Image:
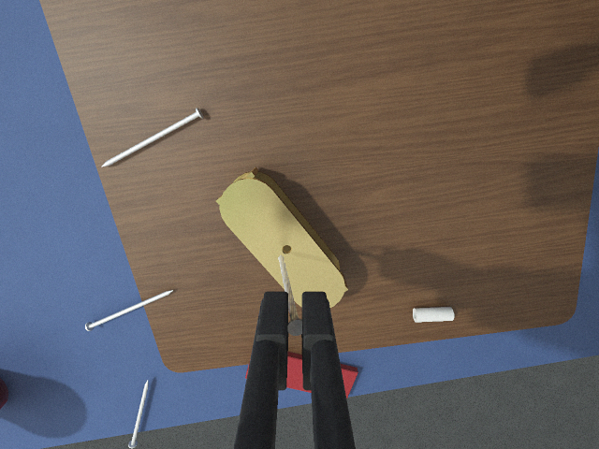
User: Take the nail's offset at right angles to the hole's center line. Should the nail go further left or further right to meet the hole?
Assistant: right

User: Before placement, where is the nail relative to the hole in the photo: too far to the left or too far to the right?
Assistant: It's too far to the left.

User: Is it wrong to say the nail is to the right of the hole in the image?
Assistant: Yes

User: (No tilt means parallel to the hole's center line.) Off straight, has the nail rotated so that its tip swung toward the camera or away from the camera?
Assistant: Away from the camera

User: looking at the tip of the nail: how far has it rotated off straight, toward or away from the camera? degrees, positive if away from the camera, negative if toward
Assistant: +2°

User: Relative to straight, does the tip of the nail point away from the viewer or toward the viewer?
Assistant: away

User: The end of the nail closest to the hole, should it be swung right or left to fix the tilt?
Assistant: It should be swung right.
